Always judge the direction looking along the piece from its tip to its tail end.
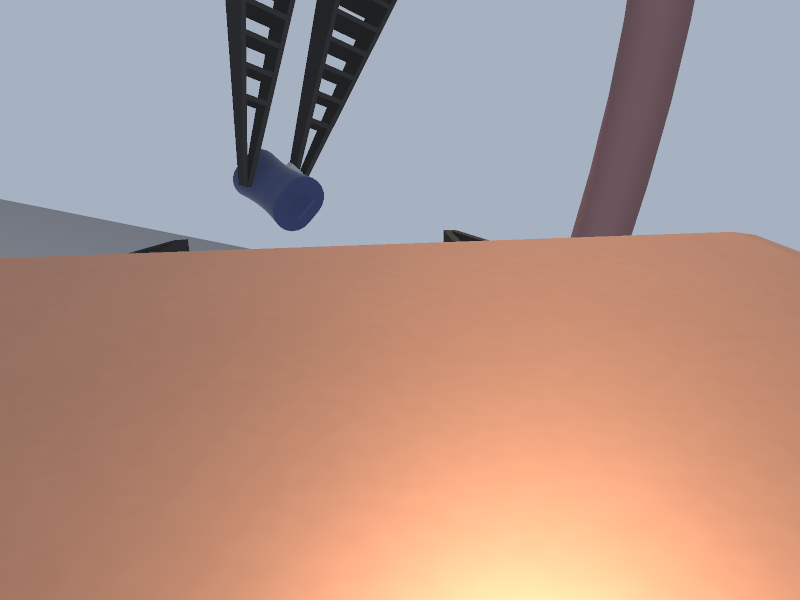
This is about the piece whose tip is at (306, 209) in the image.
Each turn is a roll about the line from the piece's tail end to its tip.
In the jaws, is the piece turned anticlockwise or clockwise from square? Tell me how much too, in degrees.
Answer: clockwise, 23 degrees
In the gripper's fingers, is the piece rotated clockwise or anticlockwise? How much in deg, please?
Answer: clockwise, 23 degrees
